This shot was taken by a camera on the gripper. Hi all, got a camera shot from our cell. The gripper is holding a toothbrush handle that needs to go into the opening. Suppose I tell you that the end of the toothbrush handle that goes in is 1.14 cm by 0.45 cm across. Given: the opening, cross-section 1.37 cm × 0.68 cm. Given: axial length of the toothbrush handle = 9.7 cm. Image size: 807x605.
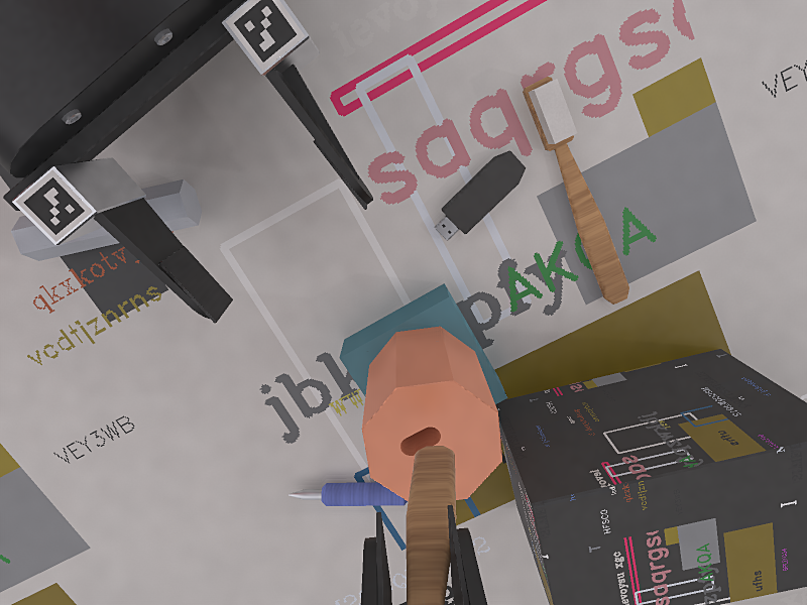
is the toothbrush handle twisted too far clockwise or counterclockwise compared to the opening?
clockwise
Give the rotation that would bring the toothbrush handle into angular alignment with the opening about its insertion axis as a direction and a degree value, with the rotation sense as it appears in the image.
anticlockwise 25 deg
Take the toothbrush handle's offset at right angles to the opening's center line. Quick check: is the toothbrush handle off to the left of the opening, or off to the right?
It's off to the right.
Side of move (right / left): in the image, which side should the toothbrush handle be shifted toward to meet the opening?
Left
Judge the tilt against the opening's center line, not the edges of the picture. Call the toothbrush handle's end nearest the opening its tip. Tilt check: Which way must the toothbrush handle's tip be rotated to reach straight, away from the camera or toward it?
The tip must be rotated 8° toward the camera.
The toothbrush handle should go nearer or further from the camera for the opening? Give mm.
Further, 4.2 mm.
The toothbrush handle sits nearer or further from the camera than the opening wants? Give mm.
Nearer, 4.2 mm.
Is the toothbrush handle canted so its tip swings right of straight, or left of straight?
Right
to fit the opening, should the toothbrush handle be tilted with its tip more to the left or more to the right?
left
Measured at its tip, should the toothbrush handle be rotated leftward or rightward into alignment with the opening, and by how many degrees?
Leftward, 5°
